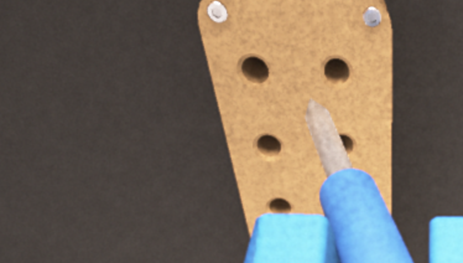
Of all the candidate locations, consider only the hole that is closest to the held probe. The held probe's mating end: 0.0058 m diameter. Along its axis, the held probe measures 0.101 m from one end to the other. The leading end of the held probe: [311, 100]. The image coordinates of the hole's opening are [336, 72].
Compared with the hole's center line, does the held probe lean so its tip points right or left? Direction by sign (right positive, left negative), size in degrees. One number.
-12
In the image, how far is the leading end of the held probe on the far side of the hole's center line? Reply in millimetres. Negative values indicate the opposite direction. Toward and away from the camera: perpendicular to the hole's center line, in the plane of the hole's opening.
-1.8
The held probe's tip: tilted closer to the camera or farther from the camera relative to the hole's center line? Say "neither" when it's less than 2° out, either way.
Closer
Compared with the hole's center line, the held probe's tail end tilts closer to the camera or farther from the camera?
Farther
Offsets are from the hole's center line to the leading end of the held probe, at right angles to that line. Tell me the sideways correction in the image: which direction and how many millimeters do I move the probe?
Right, 6.5 mm
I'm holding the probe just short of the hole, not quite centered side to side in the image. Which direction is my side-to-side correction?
Rightward.
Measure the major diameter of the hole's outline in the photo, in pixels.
27
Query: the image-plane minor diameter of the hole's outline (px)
25
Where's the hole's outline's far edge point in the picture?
[336, 85]
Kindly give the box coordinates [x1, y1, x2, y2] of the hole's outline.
[324, 59, 349, 85]
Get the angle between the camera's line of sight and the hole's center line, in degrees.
19
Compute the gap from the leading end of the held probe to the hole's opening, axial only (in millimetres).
27.2
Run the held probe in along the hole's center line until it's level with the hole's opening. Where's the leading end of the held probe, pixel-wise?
[314, 63]
